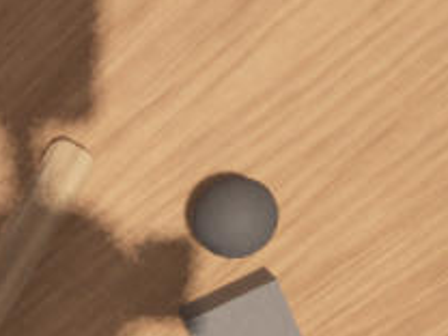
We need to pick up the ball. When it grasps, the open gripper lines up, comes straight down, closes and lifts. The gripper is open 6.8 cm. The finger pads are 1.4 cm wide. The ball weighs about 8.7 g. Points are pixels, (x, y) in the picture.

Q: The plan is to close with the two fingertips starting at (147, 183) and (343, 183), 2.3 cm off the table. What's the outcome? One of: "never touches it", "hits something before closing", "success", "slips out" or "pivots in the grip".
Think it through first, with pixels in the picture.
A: Way in: clear.
The fingers overlap it by 0.6 cm from their tips.
They meet a corner or a slope.
That's too steep for friction to hold.
Answer: slips out
